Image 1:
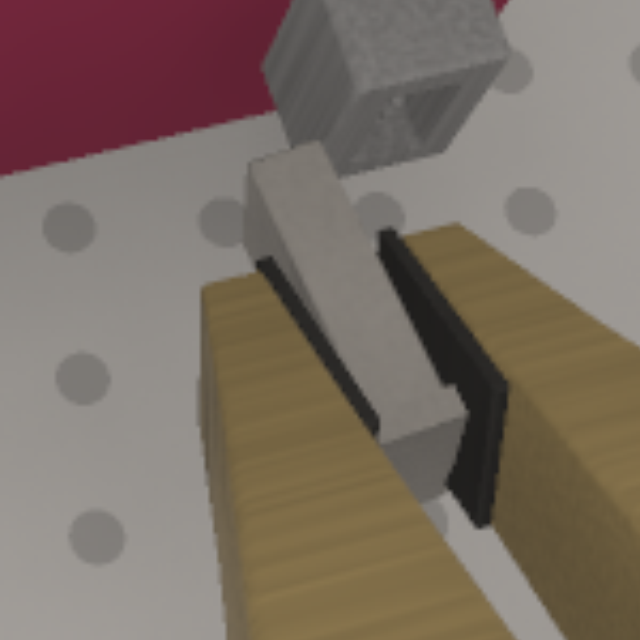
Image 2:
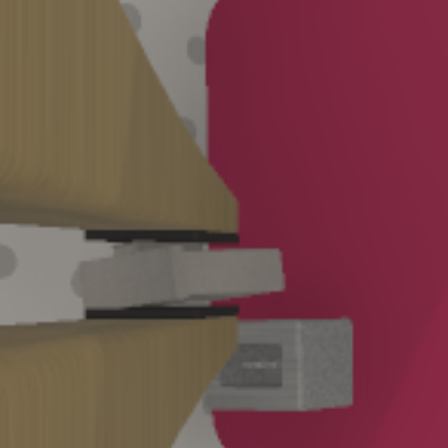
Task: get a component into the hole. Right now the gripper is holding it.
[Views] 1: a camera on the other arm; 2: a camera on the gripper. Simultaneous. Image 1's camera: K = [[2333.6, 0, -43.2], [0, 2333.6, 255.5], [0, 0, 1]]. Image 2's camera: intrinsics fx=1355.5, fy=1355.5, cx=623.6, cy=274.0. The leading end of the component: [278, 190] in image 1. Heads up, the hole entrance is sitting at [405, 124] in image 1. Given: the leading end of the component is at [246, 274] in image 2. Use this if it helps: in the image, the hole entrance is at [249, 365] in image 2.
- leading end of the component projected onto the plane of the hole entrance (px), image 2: [268, 275]
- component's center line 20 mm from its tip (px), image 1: [407, 457]
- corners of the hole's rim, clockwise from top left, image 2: [218, 343], [281, 343], [282, 388], [218, 387]
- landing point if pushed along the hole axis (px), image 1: [261, 140]
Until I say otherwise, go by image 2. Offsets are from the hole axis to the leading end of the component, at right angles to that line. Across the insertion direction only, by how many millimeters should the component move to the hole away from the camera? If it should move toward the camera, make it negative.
+4 mm
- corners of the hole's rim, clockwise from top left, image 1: [388, 99], [464, 81], [421, 147], [348, 164]
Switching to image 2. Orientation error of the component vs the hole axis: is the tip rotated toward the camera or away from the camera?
away
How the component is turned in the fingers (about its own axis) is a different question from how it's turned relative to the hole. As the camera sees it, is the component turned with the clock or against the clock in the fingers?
against
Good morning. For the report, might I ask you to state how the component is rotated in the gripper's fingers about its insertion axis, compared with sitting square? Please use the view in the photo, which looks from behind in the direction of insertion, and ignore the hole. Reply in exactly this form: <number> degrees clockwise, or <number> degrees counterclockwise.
8 degrees counterclockwise
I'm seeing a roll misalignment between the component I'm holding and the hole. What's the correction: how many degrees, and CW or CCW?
6° CW
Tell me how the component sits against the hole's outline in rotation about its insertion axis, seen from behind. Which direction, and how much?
Counterclockwise, 6 degrees
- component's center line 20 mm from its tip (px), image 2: [132, 280]
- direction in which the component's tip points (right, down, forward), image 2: [0.34, -0.03, 0.94]
